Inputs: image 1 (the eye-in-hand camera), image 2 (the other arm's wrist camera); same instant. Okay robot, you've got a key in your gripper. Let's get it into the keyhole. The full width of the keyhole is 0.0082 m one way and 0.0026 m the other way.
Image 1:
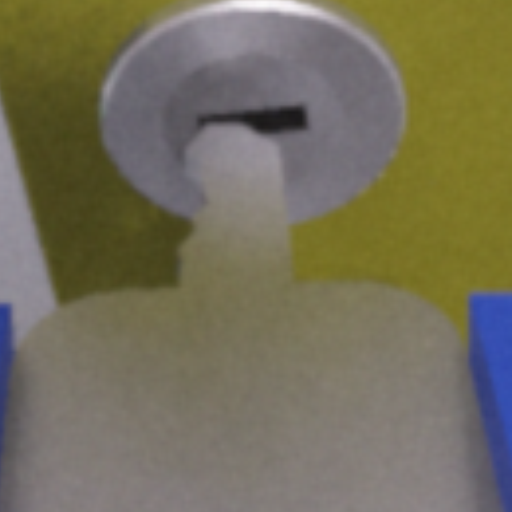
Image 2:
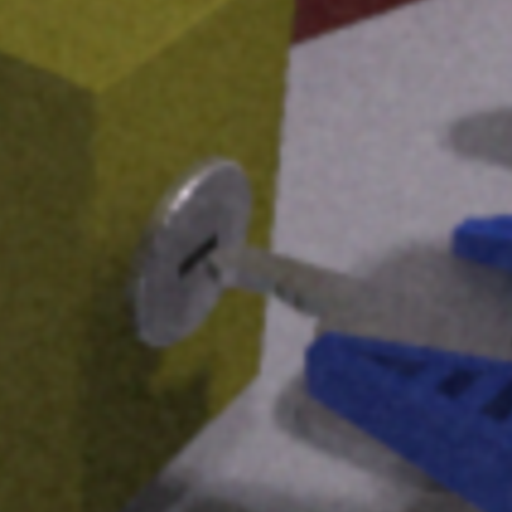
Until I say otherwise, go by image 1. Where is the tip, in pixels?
(224, 136)

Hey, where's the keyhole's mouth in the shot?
(253, 122)

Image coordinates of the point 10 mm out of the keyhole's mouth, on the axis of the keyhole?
(257, 218)

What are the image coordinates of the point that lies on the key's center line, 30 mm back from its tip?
(242, 432)

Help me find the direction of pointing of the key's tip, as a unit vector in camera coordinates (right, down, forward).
[-0.04, -0.44, 0.90]

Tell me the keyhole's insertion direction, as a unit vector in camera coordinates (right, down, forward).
[-0.02, -0.56, 0.83]

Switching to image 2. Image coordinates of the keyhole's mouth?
(197, 255)

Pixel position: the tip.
(211, 261)

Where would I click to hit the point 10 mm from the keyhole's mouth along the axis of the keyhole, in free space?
(268, 288)

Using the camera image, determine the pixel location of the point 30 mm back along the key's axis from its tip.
(440, 330)

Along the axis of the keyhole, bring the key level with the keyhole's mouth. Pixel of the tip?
(188, 250)

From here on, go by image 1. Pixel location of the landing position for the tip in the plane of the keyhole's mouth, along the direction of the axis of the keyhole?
(223, 107)

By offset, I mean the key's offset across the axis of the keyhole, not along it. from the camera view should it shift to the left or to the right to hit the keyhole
to the right

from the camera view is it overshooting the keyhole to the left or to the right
to the left

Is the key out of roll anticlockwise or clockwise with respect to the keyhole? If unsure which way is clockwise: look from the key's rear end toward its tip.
clockwise

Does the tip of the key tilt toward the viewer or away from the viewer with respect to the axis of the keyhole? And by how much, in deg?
away, 8 degrees

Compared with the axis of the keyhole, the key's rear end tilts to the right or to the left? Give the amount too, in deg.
right, 1 degree

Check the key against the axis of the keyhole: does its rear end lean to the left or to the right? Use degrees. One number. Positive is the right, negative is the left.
1

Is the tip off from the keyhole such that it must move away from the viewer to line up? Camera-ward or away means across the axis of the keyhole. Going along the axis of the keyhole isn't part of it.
yes

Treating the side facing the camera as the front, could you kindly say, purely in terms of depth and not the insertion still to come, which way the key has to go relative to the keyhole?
Toward the back

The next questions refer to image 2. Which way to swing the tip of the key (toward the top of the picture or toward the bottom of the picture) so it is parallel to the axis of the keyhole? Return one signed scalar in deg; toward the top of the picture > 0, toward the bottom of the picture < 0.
7
